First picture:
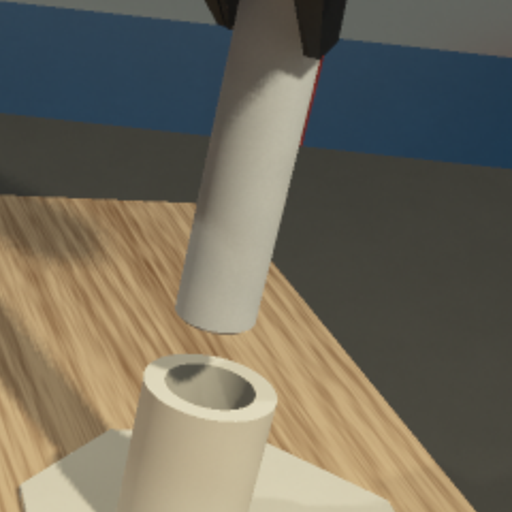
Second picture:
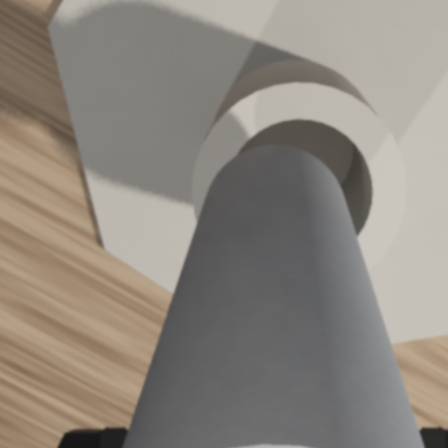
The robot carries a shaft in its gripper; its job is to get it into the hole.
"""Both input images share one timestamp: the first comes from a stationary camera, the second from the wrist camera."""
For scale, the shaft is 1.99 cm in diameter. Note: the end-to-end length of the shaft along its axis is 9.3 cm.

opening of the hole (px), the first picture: (210, 386)
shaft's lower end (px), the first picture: (214, 317)
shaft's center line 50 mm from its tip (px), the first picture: (258, 125)
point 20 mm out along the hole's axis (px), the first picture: (226, 316)
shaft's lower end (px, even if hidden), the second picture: (274, 216)
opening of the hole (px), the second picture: (299, 194)
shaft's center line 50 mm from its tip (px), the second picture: (274, 338)
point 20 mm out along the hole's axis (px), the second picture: (302, 224)
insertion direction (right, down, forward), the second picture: [0.00, -0.39, 0.92]
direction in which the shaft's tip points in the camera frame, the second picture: [0.00, -0.39, 0.92]
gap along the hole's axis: 18 mm
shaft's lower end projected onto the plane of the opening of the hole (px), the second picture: (275, 191)
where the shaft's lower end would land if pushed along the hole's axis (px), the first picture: (200, 379)

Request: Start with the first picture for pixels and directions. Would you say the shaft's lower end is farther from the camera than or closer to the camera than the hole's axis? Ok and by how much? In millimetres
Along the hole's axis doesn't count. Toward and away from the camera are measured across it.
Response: farther, 3 mm

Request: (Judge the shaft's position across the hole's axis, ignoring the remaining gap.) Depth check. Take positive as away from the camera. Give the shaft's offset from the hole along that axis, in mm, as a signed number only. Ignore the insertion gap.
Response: +3

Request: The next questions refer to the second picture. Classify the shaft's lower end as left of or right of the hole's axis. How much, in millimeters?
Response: left, 4 mm

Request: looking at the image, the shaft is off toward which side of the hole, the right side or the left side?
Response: the left side
